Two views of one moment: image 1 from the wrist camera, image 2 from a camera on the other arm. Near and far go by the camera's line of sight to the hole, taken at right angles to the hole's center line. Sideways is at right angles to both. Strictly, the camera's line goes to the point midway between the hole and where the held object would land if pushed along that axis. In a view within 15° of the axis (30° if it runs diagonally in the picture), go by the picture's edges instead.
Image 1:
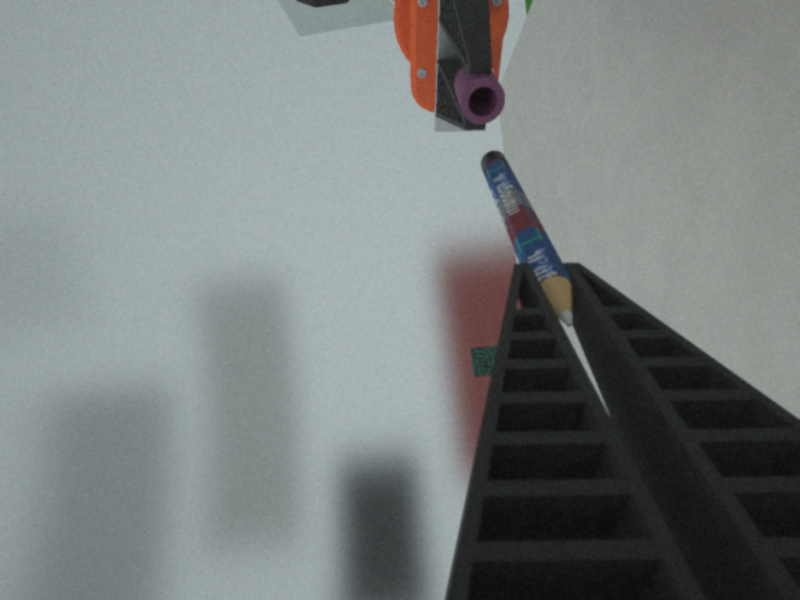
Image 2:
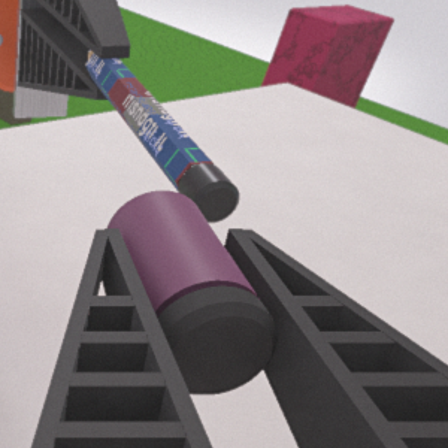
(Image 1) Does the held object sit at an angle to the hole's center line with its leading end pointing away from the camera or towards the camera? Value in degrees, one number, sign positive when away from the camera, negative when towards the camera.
2
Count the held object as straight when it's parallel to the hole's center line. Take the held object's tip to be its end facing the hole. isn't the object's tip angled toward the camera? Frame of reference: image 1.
no
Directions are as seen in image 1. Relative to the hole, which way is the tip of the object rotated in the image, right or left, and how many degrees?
Left, 2 degrees
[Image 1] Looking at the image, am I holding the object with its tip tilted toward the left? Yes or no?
Yes
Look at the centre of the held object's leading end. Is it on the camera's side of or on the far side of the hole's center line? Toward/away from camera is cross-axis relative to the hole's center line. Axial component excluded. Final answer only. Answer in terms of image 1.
Far side
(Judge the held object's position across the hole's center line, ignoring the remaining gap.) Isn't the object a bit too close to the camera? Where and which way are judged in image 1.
No
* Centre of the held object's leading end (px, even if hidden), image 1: x=492, y=161
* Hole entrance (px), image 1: x=482, y=101
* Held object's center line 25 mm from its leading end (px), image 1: x=505, y=188
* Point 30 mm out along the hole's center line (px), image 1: x=494, y=128
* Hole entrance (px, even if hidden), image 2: x=152, y=232
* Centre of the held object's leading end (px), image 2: x=217, y=205
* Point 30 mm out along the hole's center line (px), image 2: x=110, y=155
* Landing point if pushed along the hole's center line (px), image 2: x=247, y=245
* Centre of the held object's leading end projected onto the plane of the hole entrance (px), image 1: x=487, y=147
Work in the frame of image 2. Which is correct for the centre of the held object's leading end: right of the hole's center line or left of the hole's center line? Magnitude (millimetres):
12.0 mm right
